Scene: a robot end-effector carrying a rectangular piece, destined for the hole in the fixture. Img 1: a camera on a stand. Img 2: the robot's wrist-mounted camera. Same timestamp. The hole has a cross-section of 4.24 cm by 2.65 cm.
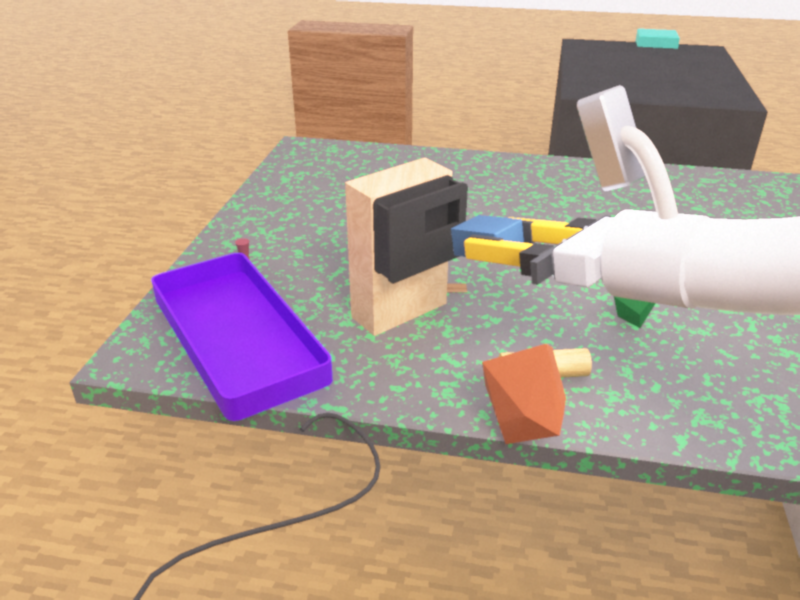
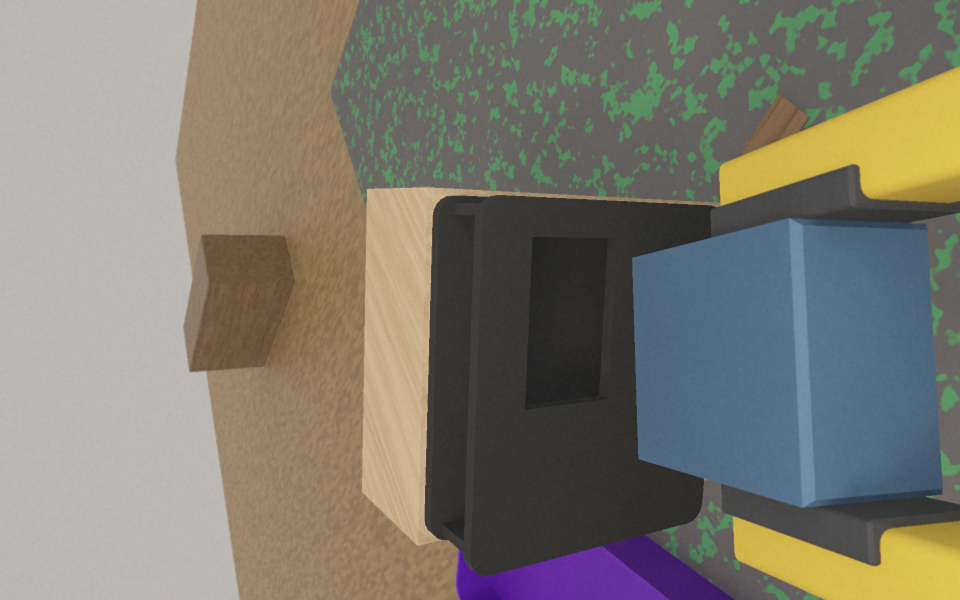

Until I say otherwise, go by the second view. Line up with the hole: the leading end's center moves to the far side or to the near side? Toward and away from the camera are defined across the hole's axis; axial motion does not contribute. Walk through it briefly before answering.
The second view: leading end at [685, 356], hole at [572, 322]
The first view: leading end at [465, 234], hole at [442, 217]
Let g be the gap along the axis, d the offset away from the second view's camera, and s the offset downward in the second view
s ≈ 1.4 mm
In the second view it looks 24.8 mm out along the axis: 0.63 g + 0.78 d = 24.8
In the first view it looks 3.5 mm across the axis (down is positive): 0.91 d + 0.41 s = 3.5
Solving: g = 35.4 mm, d = 3.2 mm
Answer: near side
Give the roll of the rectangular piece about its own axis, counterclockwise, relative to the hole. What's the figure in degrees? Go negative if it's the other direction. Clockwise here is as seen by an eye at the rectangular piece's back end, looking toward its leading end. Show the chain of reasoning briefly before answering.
Across its leading end, its midline runs from [682, 265] to [689, 448]
Matched to the hole, that would run from [680, 265] to [691, 448]
So it's rolled about 2° clockwise
Answer: -2
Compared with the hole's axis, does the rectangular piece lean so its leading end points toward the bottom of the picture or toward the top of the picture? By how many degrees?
7 deg down
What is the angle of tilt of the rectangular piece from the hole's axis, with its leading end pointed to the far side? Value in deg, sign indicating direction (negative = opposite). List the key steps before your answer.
If it were straight, the rectangular piece would be seen about 48° from end-on
It's seen about 32° from end-on
Its back end leans 48 - 32 = 16° to the near side, so its leading end points to the far side
Answer: 16
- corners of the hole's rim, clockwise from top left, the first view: [425, 210], [459, 198], [458, 223], [424, 236]
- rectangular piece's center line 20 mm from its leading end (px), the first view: [483, 236]
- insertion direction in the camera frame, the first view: [-0.61, -0.44, 0.66]
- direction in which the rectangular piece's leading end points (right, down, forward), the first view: [-0.73, -0.16, 0.66]
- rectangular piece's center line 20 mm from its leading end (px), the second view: [746, 357]
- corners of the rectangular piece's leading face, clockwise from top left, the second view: [634, 264], [728, 266], [735, 445], [640, 451]
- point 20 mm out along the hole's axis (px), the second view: [626, 335]
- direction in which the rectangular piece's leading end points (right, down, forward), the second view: [-0.28, 0.07, 0.96]
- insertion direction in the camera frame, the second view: [-0.50, -0.12, 0.86]
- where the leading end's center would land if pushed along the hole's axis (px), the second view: [580, 329]
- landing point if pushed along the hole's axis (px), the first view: [440, 220]
